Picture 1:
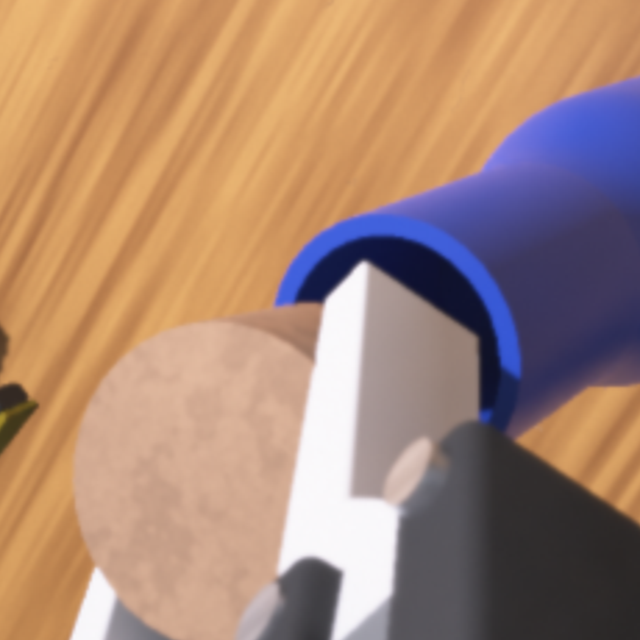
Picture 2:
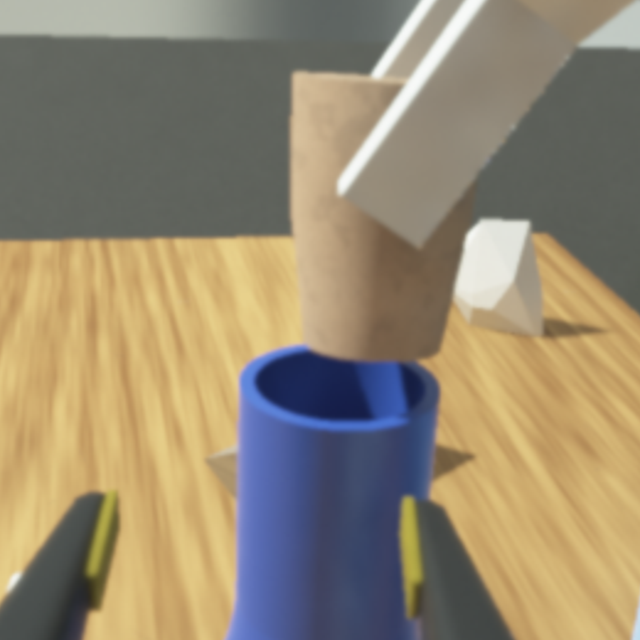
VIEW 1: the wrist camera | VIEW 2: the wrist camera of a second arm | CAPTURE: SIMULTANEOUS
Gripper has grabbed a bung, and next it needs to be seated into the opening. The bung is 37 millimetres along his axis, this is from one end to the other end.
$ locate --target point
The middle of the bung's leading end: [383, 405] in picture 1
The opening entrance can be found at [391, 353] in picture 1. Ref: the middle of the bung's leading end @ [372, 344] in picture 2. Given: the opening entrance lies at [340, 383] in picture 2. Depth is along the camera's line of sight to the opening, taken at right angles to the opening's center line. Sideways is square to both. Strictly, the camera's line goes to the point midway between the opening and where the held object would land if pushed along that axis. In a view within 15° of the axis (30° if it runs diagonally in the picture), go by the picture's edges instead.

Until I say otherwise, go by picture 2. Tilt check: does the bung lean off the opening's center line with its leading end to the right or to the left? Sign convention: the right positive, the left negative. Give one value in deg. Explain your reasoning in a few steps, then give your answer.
Leading end at [372, 344]
30 mm back along its center line: [387, 132]
If it were straight, that would be at [386, 137]
The difference has a component of 0.9 px to the right
At about 7.38 px/mm, that's 0.9 / 7.38 = 0.1 mm
Its rear end leans asin(0.1 / 30) = 0° that way
Answer: 0
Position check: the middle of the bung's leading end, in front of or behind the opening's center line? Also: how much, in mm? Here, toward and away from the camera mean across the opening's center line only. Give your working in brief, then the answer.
Picture 2: leading end at [372, 344], opening at [340, 383]
Picture 1: leading end at [383, 405], opening at [391, 353]
Let g be the gap along the axis, d the offset away from picture 2's camera, and s the offset to the right in picture 2
s ≈ 4.3 mm
In picture 2 it looks 5.9 mm out along the axis: 0.9 g + 0.43 d - 0.01 s = 5.9
In picture 1 it looks 3.1 mm out along the axis: 0.53 g - 0.83 d - 0.19 s = 3.1
Solving: g = 6.8 mm, d = -0.4 mm
Answer: in front, 0.4 mm
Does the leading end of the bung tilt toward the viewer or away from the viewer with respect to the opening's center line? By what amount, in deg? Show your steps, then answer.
If it were straight, the bung would be seen about 67° from end-on
It's seen about 76° from end-on
Its rear end leans 76 - 67 = 9° away from the viewer, so its leading end points toward the viewer
Answer: toward, 9°
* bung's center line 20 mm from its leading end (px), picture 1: [303, 444]
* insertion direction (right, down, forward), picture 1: [0.40, -0.09, 0.91]
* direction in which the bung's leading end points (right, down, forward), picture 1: [0.28, 0.02, 0.96]
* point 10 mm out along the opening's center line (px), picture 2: [343, 320]
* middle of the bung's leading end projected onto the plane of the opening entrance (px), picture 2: [369, 386]
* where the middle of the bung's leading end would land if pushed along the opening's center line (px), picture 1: [413, 387]
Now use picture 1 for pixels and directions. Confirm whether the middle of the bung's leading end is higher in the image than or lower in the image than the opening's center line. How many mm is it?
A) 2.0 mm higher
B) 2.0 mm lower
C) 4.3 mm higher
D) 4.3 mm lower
D
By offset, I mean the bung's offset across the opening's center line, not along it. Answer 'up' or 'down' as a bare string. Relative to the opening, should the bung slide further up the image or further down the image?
up
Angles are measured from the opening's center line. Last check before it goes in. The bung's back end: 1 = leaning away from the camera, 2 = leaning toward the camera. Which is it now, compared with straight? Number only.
2
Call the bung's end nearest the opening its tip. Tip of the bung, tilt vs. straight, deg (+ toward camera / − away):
-9°
